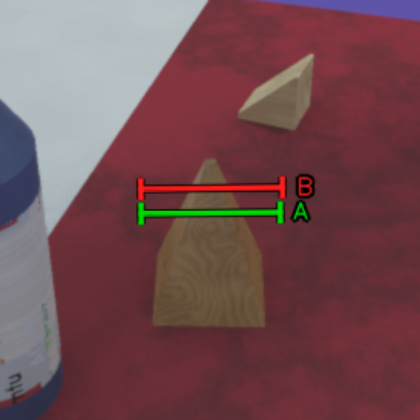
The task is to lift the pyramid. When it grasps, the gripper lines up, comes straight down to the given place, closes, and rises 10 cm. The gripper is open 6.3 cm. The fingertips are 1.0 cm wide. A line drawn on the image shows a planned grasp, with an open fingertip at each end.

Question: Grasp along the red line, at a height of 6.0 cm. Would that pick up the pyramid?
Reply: Yes
